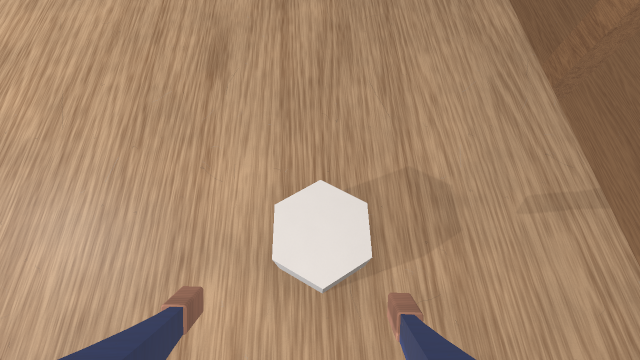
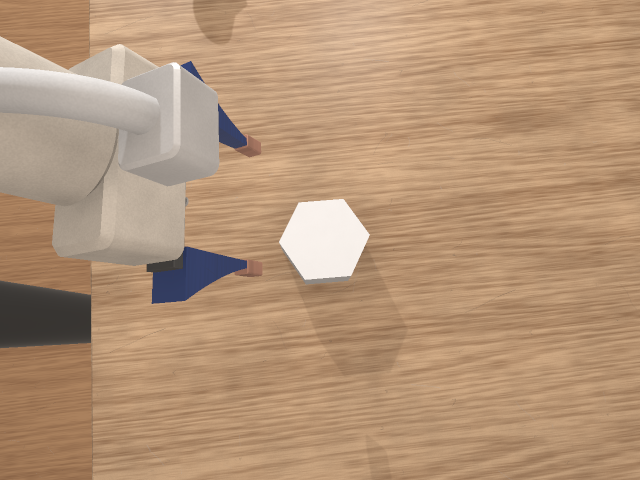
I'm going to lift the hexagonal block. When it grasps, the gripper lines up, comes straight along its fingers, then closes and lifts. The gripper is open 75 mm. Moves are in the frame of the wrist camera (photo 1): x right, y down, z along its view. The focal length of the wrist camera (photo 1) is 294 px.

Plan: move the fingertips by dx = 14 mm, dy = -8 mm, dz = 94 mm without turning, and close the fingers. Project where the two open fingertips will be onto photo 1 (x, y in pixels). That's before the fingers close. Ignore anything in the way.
(273, 236) and (376, 239)

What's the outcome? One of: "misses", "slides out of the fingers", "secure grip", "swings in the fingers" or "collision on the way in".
secure grip

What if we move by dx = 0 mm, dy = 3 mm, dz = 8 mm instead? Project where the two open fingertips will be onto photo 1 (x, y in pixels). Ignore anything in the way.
(211, 298) and (382, 304)
